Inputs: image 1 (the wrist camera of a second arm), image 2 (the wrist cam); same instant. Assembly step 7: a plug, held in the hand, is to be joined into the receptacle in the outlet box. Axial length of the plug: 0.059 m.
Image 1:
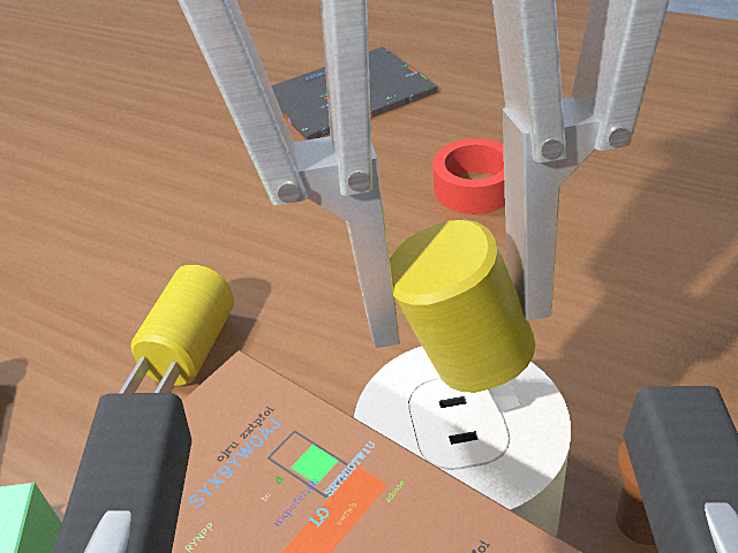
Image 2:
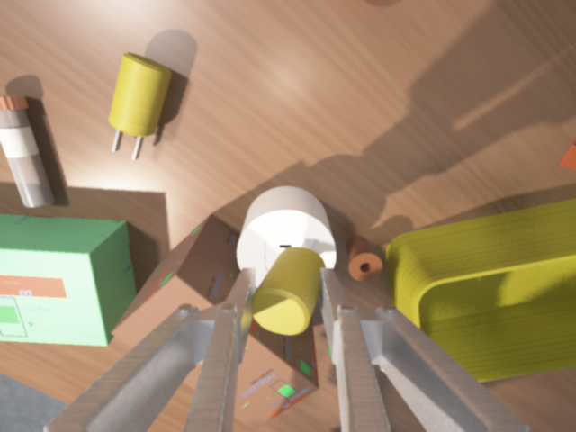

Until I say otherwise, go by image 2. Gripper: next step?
Tilt the plug's back end 17 degrees to the right, pivoting on its tip. Move the plug 15.0 mm to the left and 4.6 mm away from the viewer. Then push it straight in.
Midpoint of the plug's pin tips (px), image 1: (503, 389)
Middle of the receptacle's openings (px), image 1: (457, 419)
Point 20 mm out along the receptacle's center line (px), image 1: (456, 374)
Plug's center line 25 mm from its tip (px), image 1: (478, 339)
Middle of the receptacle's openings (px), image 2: (285, 255)
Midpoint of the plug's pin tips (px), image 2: (309, 249)
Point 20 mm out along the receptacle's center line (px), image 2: (285, 273)
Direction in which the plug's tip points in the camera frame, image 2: [0.30, -0.39, 0.87]
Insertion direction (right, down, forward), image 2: [0.00, -0.39, 0.92]
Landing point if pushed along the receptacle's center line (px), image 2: (309, 247)
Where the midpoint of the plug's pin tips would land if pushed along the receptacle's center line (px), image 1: (503, 395)
